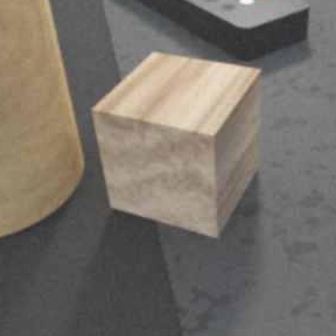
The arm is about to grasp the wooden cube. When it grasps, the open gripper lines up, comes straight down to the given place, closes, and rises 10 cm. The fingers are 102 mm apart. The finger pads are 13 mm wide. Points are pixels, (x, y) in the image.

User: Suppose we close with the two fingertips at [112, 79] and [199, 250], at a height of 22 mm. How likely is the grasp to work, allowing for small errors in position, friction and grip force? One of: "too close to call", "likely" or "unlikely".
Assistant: unlikely
